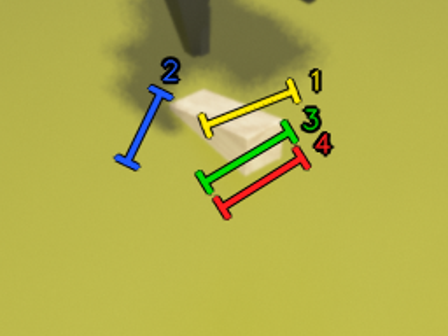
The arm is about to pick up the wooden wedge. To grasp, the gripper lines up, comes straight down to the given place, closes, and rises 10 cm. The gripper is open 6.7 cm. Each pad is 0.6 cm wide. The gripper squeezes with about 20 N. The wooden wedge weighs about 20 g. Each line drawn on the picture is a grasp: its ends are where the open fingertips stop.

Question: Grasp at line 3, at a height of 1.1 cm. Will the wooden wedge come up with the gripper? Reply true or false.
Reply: true
